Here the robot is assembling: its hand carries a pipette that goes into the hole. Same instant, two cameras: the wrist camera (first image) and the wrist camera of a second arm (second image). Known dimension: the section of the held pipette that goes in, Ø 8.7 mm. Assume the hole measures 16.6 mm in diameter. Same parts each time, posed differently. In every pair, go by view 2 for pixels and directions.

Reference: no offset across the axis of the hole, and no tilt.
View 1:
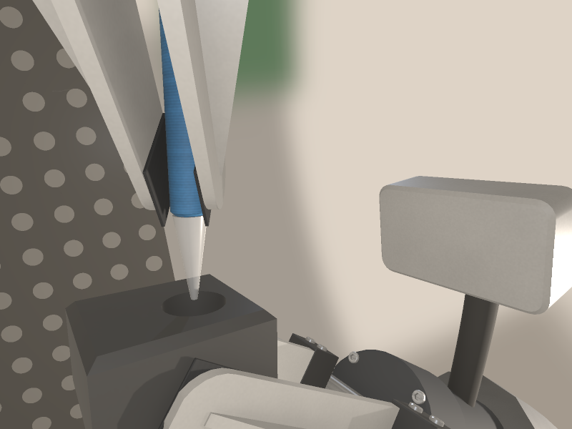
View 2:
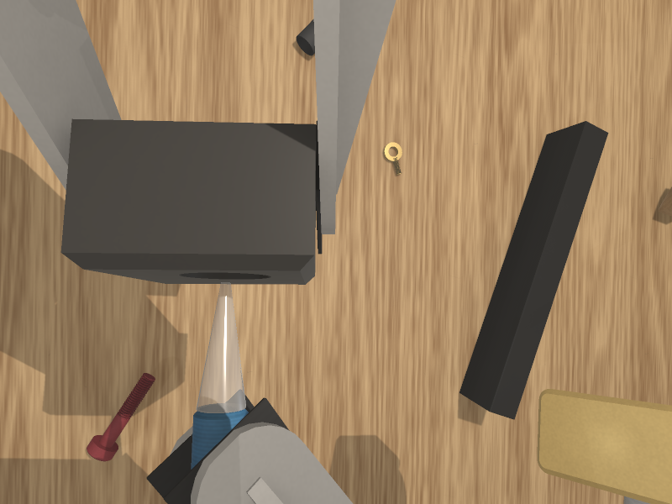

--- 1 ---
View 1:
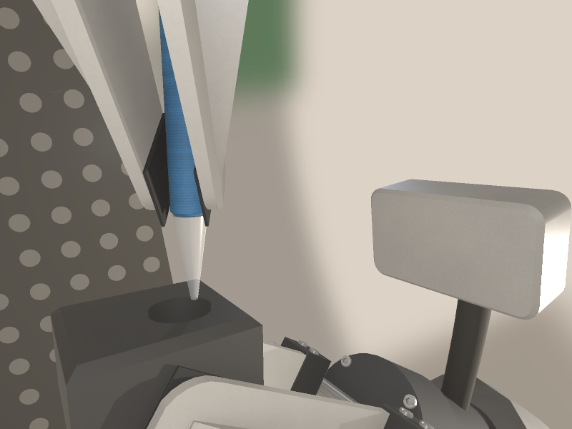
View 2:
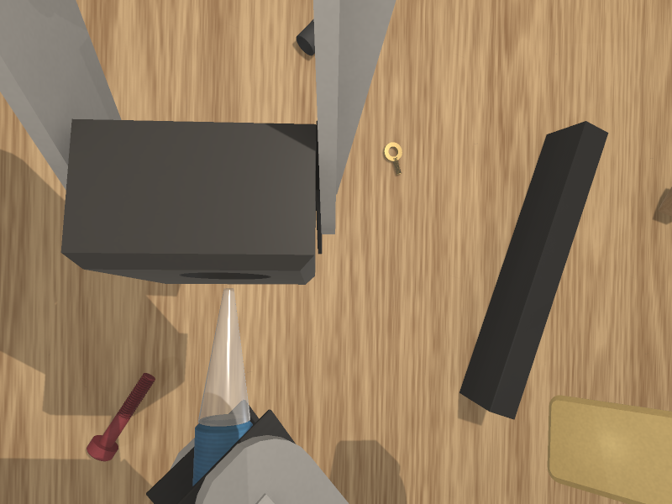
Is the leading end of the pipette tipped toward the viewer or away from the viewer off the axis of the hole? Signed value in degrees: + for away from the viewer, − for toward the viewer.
0

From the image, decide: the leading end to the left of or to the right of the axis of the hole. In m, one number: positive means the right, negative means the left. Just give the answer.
0.0006

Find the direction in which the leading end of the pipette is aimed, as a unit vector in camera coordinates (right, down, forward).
[0.00, -0.99, 0.13]

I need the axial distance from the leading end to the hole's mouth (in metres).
0.0024

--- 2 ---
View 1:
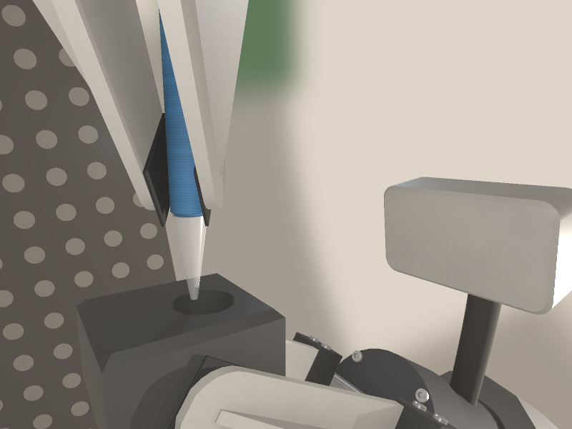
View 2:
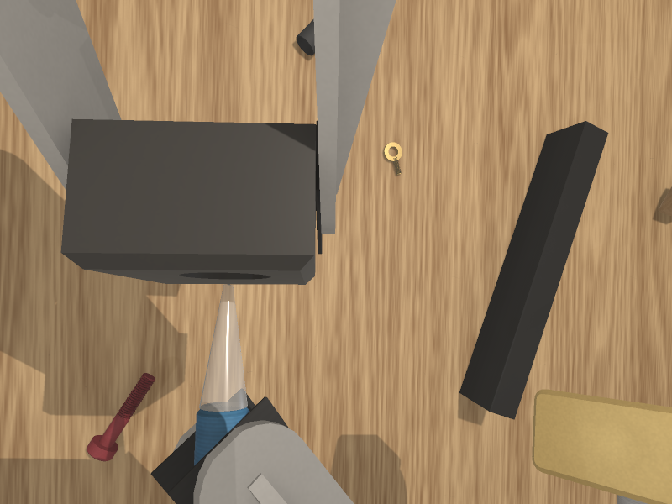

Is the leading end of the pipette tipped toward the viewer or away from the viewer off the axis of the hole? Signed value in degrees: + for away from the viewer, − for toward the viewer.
0

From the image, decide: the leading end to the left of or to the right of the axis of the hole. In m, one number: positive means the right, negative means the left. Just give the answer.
0.0005

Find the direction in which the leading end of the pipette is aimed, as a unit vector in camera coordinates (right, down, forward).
[0.01, -0.99, 0.13]

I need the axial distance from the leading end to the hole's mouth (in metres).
0.0014

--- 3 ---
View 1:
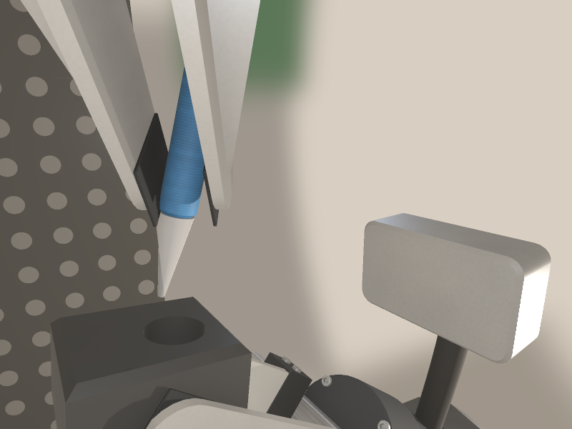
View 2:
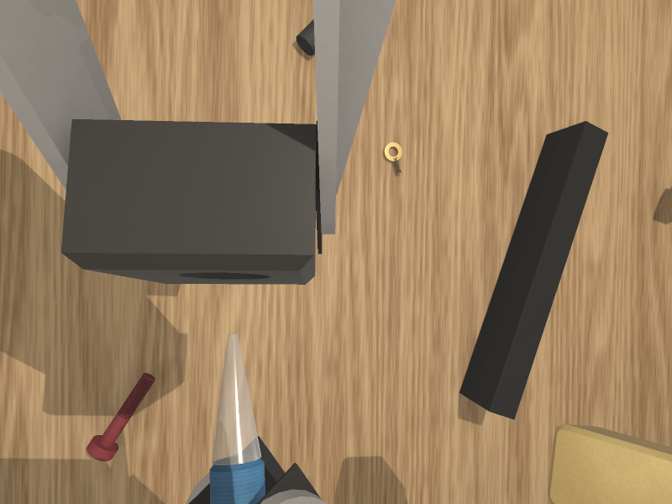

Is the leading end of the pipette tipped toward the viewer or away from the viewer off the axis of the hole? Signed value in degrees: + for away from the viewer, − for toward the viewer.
8

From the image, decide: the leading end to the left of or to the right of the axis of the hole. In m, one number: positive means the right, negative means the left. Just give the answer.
0.0016

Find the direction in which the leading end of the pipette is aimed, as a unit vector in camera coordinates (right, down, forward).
[-0.09, -0.97, 0.24]

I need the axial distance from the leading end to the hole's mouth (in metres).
0.0107

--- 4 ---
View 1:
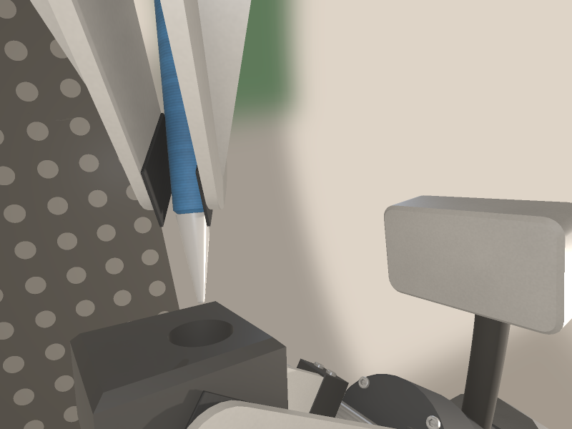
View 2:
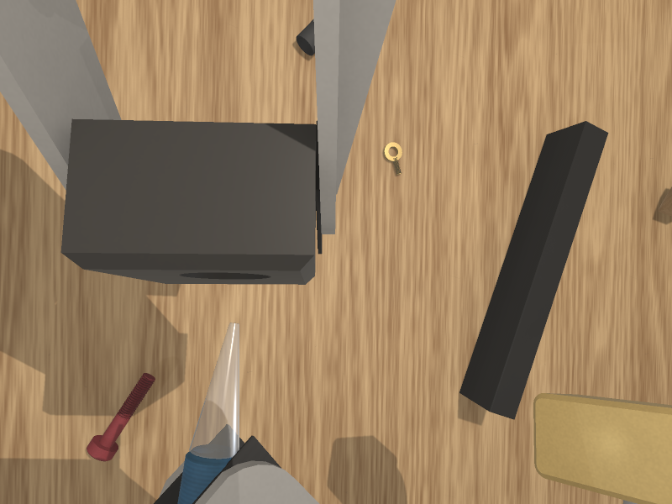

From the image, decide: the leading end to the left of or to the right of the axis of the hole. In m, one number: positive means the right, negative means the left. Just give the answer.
0.0018

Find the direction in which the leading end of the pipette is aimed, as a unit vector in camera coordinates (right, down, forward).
[0.12, -0.98, 0.15]

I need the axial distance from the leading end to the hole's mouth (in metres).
0.0085

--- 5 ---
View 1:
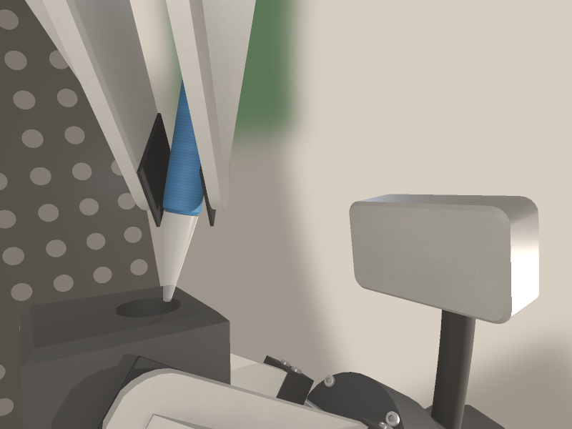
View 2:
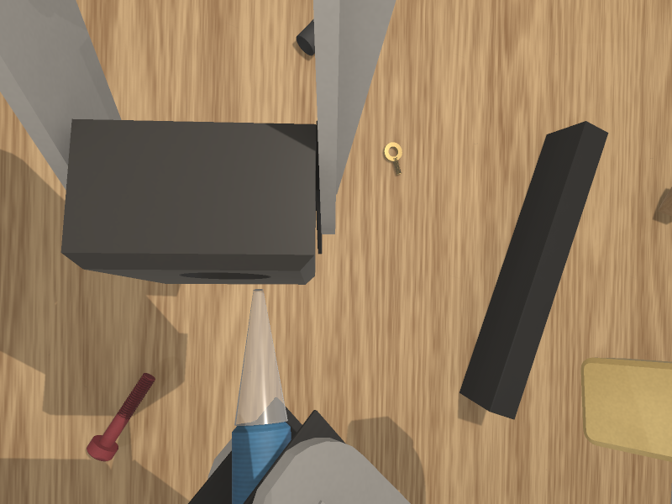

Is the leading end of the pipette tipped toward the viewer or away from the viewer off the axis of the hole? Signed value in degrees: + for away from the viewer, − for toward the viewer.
10

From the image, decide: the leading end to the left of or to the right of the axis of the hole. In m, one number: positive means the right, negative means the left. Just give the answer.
0.0058

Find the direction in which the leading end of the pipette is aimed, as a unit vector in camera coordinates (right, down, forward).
[-0.07, -0.96, 0.28]

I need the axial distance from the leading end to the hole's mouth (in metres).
0.0026
